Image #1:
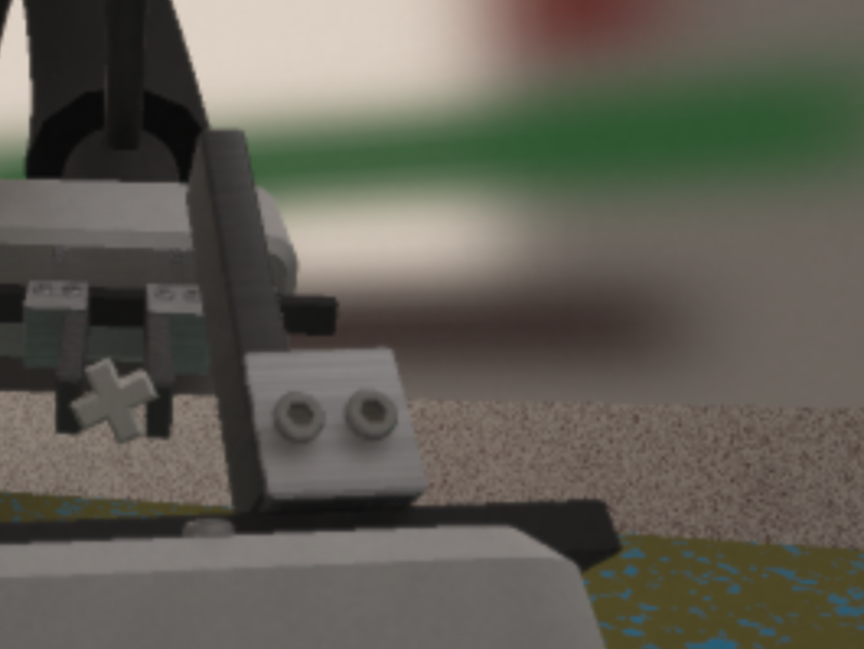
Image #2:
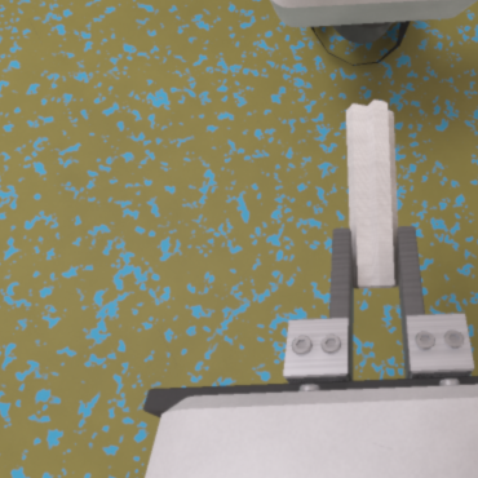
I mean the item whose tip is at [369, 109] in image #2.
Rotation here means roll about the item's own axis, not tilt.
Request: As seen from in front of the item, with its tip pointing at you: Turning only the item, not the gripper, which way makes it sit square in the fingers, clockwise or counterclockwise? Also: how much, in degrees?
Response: 27 deg clockwise

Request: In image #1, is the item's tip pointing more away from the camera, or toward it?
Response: toward
